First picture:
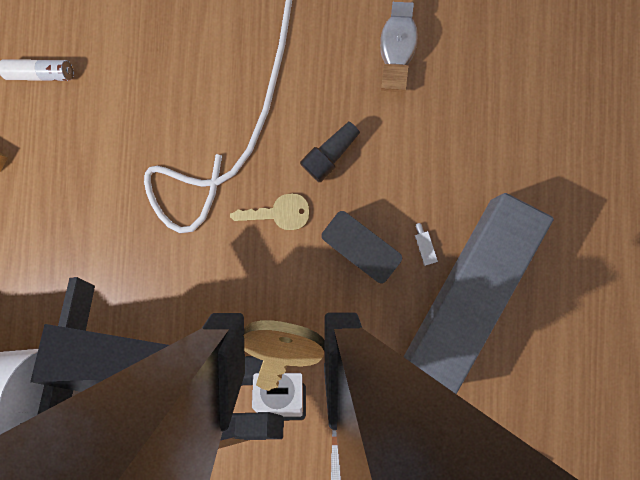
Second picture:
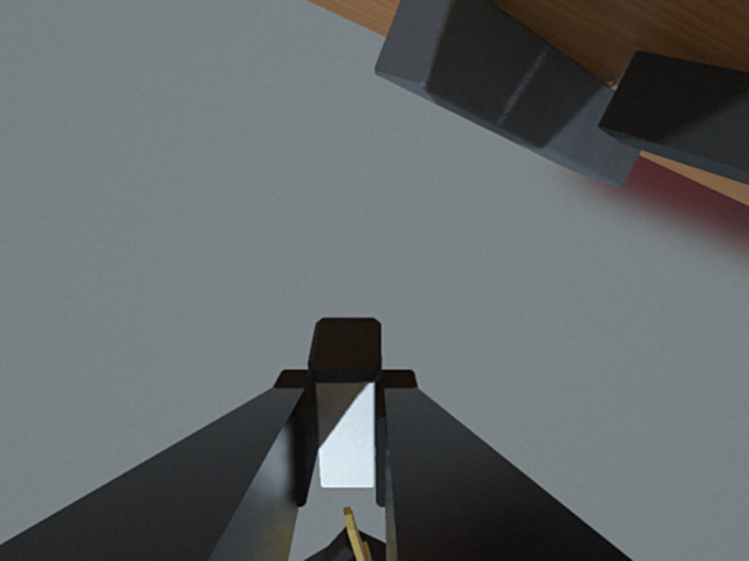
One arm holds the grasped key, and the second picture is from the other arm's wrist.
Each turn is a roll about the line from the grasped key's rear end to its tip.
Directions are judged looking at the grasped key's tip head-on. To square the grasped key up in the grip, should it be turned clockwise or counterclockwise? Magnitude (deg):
Clockwise, 9°
